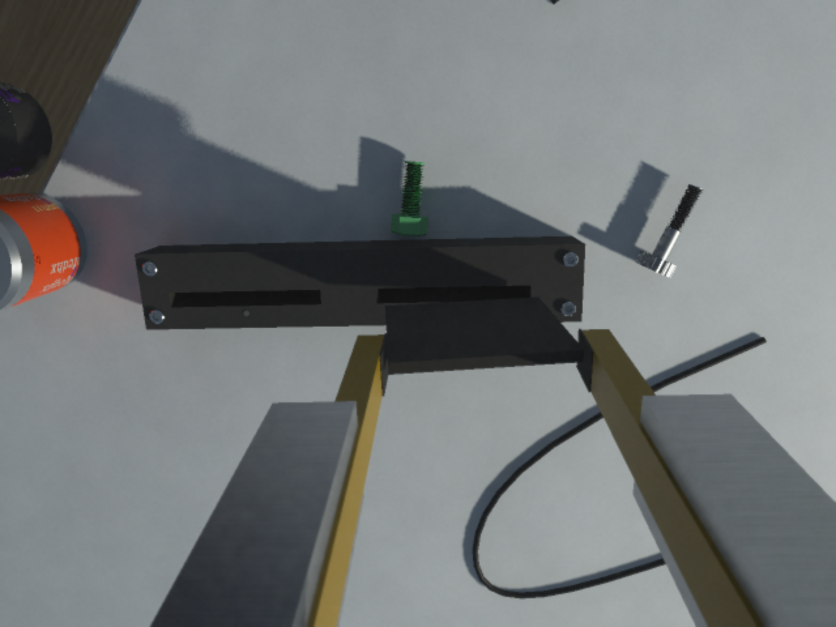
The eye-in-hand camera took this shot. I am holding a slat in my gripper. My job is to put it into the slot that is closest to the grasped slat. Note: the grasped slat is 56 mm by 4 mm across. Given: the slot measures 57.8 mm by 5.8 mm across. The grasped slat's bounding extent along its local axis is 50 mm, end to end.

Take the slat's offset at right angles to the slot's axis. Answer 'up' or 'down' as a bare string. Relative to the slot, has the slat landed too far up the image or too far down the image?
down

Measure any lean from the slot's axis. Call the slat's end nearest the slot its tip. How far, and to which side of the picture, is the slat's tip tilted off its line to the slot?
6° to the left

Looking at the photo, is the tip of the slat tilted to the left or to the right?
To the left.

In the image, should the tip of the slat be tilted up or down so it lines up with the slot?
down

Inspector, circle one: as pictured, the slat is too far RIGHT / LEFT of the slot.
Right

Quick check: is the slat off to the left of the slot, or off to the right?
It's off to the right.
